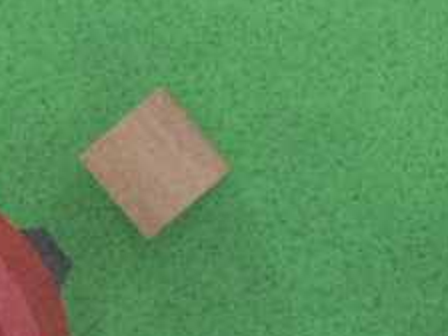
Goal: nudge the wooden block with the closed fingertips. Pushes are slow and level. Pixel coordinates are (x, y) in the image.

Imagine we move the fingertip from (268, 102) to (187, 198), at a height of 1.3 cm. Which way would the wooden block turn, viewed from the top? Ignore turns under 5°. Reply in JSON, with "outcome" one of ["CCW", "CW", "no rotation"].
{"outcome": "CW"}
